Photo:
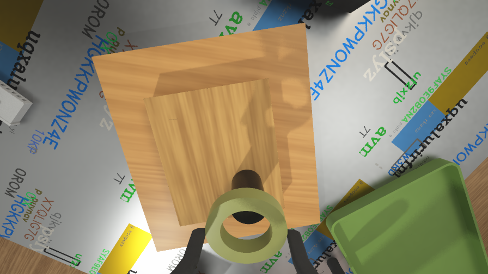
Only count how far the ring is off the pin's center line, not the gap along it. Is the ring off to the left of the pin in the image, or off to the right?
It's off to the left.
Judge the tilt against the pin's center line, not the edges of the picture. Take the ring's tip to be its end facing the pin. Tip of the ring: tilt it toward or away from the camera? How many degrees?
Away, 4°
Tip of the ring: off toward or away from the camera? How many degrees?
Toward, 4°
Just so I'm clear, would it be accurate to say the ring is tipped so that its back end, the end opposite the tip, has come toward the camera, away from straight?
No
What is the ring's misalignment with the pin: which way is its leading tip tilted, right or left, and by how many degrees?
Right, 4 degrees
